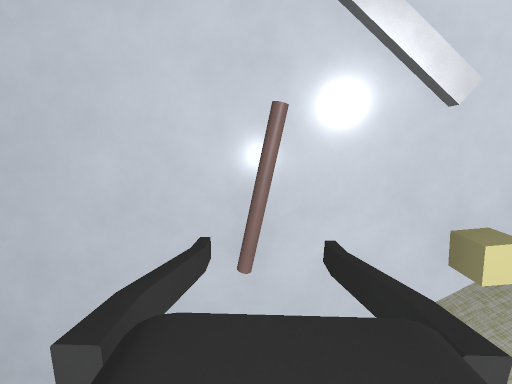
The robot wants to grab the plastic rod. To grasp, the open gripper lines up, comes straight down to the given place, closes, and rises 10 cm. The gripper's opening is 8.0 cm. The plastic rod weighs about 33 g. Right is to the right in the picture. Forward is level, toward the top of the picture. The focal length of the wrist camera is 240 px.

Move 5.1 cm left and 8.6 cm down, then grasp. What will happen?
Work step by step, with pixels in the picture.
Open fingertips: [178, 213] and [253, 215]
Their height above the table: 0.5 cm
Way in: a finger hits the plastic rod at [253, 226].
Answer: A finger hits the plastic rod on the way in.
